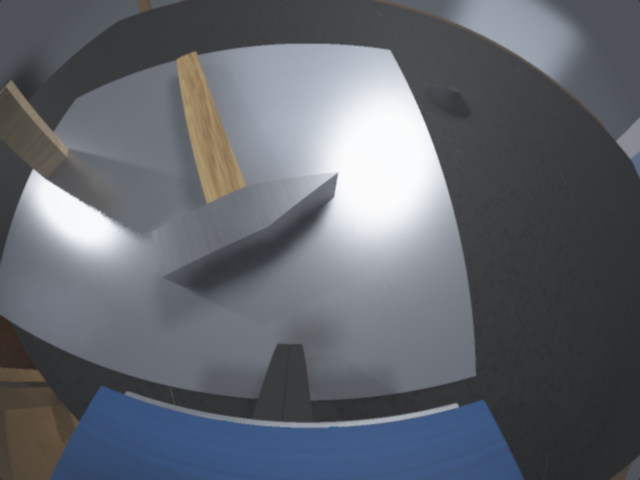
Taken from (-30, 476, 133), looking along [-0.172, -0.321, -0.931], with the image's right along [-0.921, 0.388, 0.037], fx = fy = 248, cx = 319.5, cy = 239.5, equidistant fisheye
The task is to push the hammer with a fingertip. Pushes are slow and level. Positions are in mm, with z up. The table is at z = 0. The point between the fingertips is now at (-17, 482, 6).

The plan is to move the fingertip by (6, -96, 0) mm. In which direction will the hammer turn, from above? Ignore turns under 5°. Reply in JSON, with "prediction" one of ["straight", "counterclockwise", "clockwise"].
{"prediction": "straight"}

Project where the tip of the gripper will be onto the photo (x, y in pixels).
(227, 199)

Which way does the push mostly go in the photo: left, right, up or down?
up

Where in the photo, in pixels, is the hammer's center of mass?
(226, 207)
